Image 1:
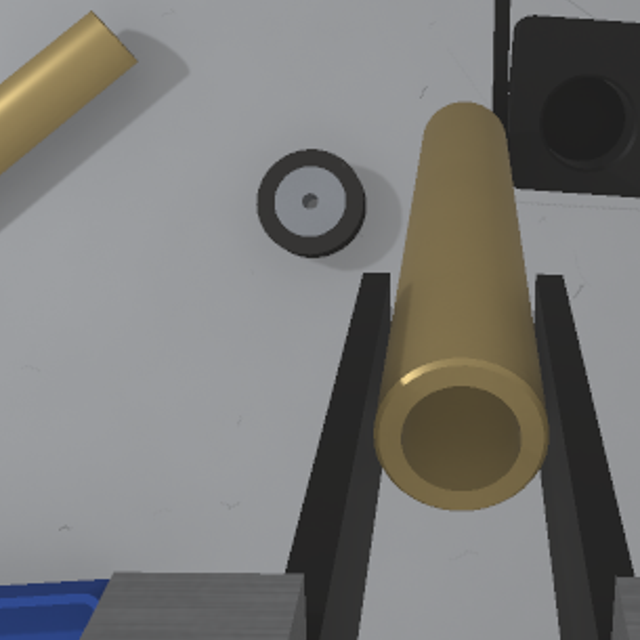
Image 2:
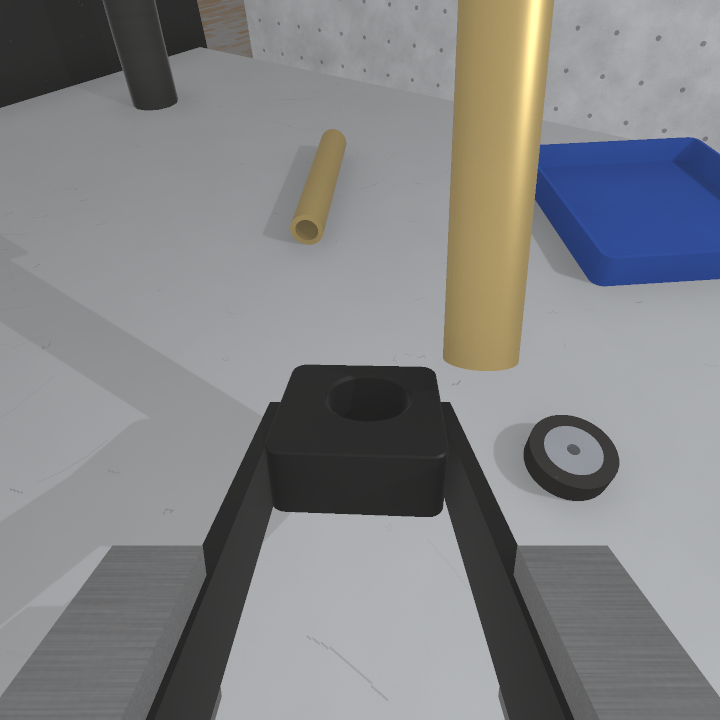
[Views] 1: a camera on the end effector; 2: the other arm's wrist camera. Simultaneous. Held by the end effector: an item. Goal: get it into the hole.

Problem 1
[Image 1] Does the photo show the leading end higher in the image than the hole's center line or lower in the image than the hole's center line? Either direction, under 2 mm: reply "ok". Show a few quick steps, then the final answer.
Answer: Leading end at (464, 142), hole at (588, 123)
Gap along the axis ≈ 9.4 mm
Pushed straight in, it lands at (464, 138)
Its miss has a component of 14.8 px toward the bottom of the picture
Scale that way ≈ 3.83 px/mm
Offset = 14.8 / 3.83 = 3.9 mm
=> Lower
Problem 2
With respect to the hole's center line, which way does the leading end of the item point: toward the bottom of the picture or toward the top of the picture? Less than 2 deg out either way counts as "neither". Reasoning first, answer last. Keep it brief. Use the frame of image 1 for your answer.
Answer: Leading end at (464, 142)
50 mm back along its center line: (463, 208)
If it were straight, that would be at (462, 170)
The difference has a component of 38.3 px toward the bottom of the picture
At about 4.93 px/mm, that's 38.3 / 4.93 = 7.8 mm
Its rear end leans asin(7.8 / 50) = 9° that way, so its leading end points toward the top of the picture
=> Up
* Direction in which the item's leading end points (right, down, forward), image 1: [0.00, -0.30, 0.95]
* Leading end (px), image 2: (480, 358)
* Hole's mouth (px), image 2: (368, 395)
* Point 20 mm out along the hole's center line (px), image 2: (368, 331)
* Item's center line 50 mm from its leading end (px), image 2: (493, 170)
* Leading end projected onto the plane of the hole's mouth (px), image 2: (476, 386)
